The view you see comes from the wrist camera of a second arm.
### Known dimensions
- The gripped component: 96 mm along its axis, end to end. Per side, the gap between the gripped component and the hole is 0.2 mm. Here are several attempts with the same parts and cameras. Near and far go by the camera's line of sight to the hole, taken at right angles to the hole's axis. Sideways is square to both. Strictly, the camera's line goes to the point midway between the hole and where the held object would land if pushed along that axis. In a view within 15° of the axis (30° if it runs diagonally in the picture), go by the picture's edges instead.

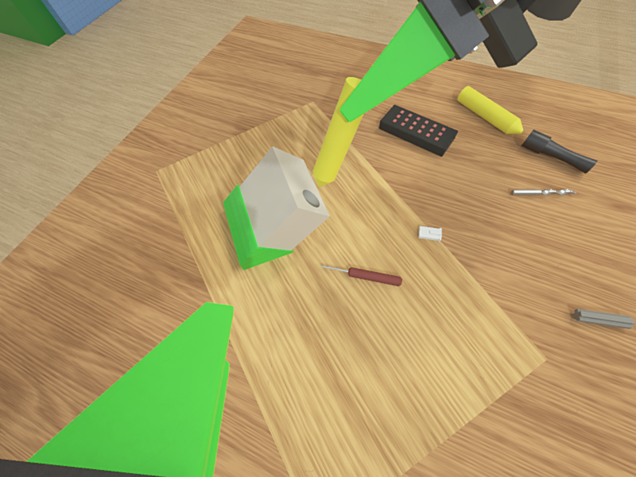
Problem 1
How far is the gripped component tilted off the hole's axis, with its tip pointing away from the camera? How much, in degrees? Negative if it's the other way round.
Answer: +16
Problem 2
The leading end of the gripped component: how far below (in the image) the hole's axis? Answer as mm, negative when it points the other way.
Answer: -4
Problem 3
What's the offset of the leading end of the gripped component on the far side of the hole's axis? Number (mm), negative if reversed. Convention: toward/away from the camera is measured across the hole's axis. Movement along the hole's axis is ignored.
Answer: 0
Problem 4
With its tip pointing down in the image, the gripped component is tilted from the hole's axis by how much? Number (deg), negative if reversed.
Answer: +19
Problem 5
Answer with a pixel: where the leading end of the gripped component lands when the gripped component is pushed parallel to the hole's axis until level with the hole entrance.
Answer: (308, 195)
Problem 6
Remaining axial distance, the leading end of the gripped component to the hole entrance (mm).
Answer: 16 mm

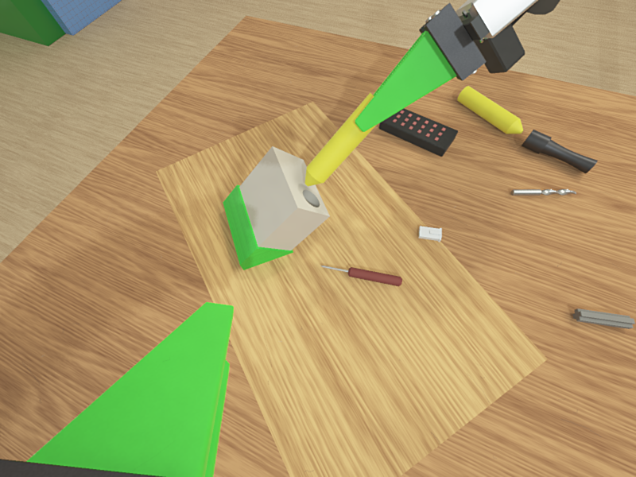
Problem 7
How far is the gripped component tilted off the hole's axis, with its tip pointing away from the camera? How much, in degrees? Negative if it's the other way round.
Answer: -6
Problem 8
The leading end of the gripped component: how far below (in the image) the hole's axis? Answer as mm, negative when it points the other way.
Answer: -13
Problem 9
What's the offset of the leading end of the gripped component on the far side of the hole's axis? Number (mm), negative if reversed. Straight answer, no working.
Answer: 0
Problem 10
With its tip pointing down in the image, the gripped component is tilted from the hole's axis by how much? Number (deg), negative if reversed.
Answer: +3
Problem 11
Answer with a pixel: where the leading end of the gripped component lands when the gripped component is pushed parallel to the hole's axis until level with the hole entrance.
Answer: (302, 189)
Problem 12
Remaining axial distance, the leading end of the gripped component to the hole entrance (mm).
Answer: 7 mm

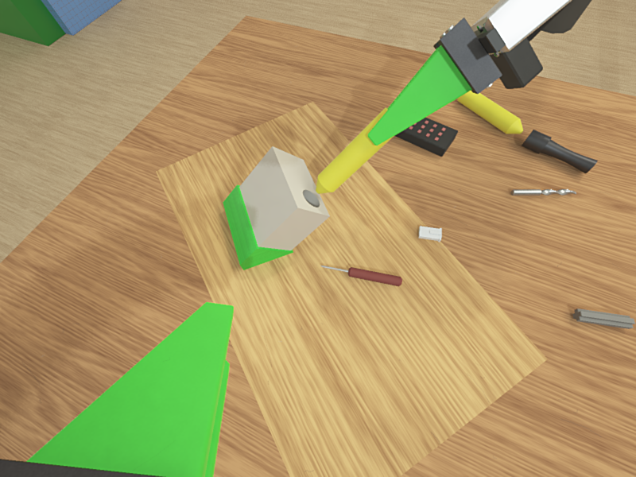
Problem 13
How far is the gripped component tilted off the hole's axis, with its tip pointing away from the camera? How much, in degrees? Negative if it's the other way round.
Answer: 0
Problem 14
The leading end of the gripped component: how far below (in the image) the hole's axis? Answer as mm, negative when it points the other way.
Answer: -1
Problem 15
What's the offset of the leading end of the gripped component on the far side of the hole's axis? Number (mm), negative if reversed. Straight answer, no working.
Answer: +5
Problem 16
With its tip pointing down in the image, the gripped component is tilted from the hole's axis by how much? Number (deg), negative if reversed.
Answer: 0
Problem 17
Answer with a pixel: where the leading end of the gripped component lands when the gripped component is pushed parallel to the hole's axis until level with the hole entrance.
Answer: (312, 196)
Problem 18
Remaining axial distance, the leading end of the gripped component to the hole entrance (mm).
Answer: 7 mm

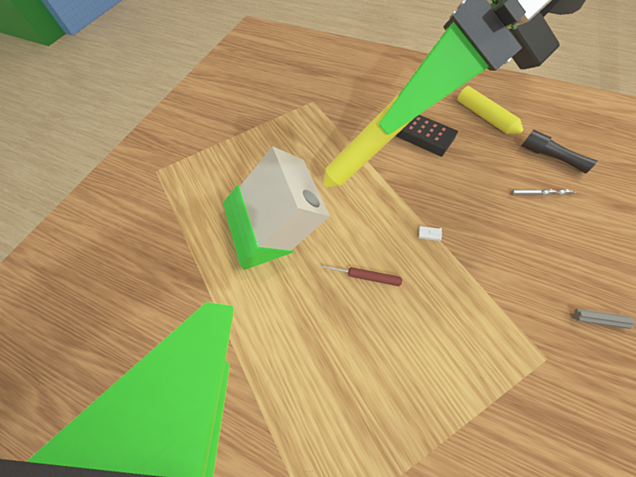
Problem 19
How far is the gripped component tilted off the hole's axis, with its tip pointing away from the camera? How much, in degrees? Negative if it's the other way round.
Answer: 0
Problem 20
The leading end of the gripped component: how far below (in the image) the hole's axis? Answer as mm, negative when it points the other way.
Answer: 0
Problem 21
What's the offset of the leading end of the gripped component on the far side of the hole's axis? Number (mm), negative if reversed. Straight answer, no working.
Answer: 0
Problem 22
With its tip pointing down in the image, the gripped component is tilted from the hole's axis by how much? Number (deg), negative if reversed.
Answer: 0
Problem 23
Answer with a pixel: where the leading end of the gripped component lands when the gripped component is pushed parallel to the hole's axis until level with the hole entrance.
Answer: (311, 198)
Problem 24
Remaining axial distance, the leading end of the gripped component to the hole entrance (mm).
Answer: 20 mm

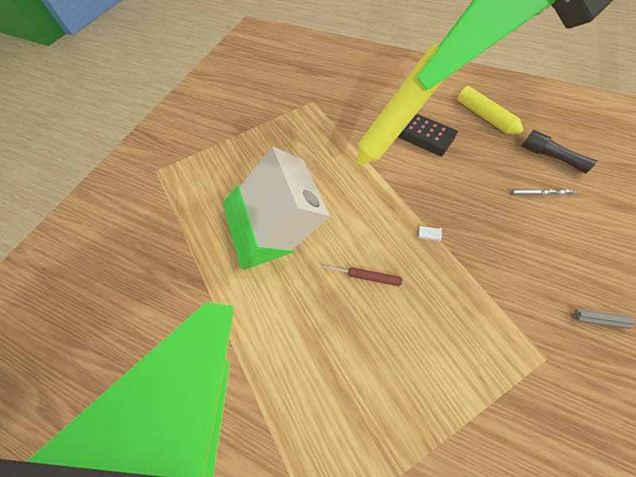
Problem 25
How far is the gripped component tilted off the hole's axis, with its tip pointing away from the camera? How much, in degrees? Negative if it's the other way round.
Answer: +2
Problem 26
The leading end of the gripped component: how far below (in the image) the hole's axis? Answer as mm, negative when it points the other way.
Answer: +7
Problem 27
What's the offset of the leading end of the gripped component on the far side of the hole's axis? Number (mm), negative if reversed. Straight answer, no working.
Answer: -8
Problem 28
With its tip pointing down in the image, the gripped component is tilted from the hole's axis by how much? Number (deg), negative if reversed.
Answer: +9
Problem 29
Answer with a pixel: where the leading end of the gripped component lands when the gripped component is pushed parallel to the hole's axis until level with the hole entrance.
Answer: (313, 206)
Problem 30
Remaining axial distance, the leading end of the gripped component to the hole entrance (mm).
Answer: 61 mm

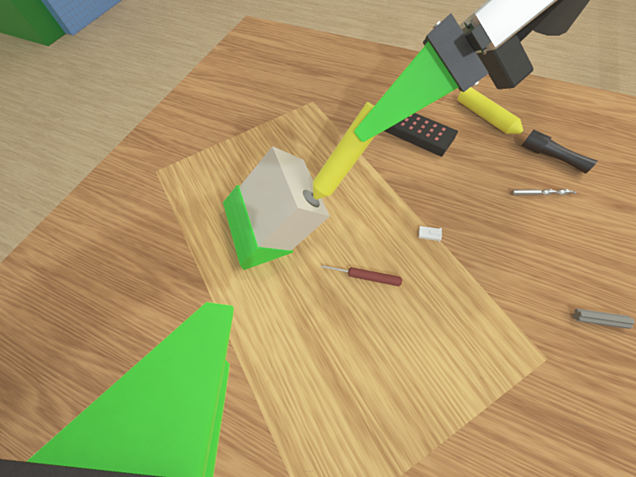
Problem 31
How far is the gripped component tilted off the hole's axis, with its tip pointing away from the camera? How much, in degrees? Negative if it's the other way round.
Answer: +1
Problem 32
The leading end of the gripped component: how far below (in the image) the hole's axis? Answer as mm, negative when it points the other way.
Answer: +2
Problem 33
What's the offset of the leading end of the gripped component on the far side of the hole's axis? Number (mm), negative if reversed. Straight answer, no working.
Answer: 0
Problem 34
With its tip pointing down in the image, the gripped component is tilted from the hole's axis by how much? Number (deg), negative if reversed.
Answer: +10
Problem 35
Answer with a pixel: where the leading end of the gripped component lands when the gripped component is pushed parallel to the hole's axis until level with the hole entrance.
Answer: (312, 200)
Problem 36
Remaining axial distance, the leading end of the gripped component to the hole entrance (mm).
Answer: 4 mm

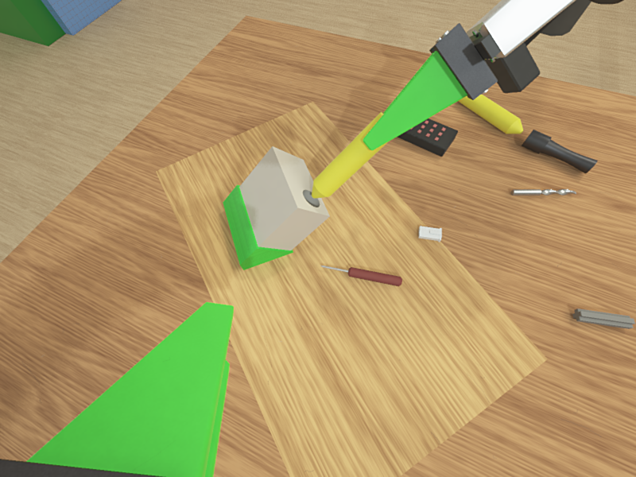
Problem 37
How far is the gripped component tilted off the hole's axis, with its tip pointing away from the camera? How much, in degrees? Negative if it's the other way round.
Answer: 0
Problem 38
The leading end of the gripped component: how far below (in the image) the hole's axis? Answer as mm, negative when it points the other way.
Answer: 0
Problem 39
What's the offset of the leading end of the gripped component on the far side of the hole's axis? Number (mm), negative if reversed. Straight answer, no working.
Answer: 0
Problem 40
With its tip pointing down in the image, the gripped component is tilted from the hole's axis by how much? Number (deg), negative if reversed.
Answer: 0
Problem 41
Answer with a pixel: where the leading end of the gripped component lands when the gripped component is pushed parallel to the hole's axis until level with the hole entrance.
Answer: (311, 198)
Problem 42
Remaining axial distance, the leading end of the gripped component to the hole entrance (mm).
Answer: 3 mm

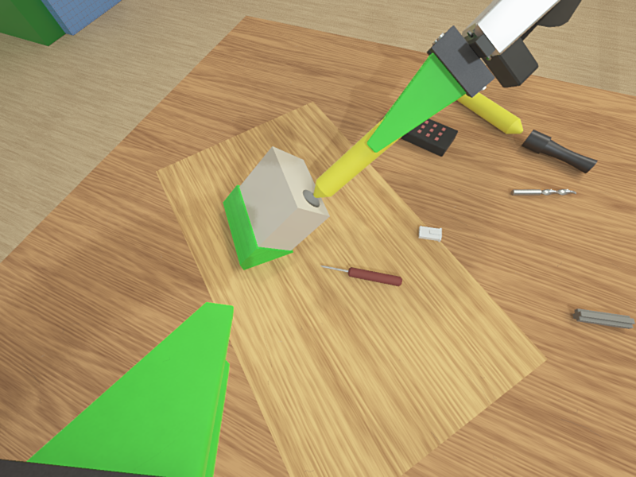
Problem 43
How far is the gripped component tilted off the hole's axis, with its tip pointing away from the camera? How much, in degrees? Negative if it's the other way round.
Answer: -2
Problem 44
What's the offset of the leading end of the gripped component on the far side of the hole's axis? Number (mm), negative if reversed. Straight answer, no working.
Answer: +5
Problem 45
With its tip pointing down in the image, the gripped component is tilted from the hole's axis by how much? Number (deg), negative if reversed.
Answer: -2
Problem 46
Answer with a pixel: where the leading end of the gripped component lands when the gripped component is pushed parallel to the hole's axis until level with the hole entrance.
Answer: (313, 197)
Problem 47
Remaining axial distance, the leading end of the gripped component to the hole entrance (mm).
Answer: 2 mm
